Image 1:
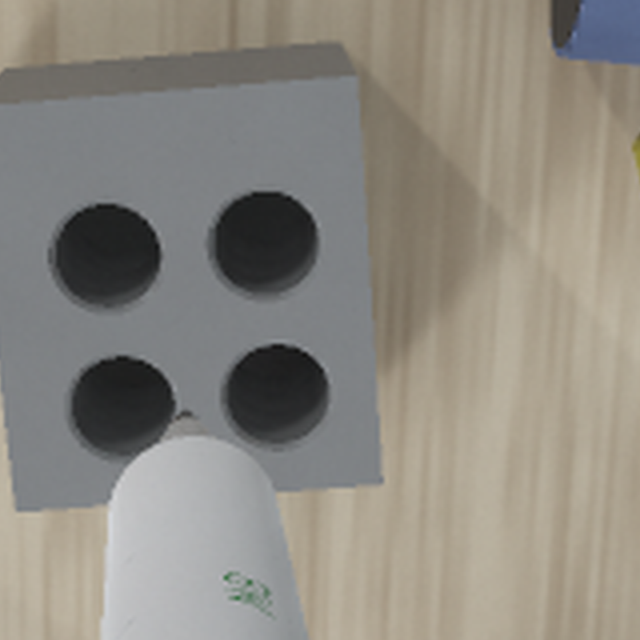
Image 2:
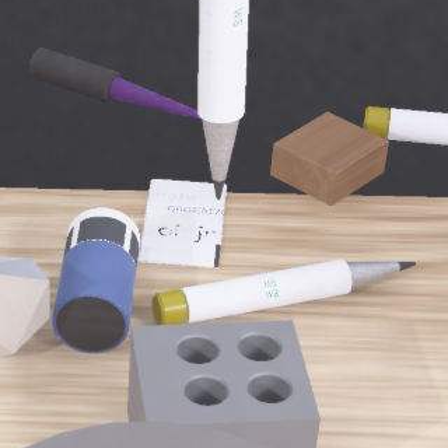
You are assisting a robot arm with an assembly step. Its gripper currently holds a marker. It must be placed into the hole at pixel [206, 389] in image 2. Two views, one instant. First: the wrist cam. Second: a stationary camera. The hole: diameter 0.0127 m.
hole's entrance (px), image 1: (107, 257)
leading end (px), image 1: (185, 416)
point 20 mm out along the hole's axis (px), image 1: (95, 299)
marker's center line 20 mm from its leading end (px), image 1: (191, 487)
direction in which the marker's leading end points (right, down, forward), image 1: [-0.05, -0.22, 0.98]
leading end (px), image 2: (218, 198)
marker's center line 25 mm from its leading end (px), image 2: (220, 119)
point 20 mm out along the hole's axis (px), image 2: (210, 338)
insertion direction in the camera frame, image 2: [0.02, 0.76, 0.65]
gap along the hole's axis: 61.3 mm
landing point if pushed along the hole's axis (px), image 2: (203, 366)
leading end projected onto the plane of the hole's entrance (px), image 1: (198, 256)
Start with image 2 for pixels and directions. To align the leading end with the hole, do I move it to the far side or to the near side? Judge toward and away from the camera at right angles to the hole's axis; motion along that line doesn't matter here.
near side
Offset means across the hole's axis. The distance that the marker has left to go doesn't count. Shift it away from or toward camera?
Toward
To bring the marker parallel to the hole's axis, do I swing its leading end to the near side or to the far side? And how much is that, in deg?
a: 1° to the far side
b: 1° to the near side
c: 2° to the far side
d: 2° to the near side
c
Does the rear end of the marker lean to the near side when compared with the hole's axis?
no
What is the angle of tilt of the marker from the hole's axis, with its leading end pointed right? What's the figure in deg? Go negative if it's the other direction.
3
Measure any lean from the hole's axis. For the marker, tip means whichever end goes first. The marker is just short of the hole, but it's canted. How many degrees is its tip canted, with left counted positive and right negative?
-3°
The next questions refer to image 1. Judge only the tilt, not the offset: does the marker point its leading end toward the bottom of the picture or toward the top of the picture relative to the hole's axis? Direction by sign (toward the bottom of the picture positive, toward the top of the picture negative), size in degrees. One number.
3
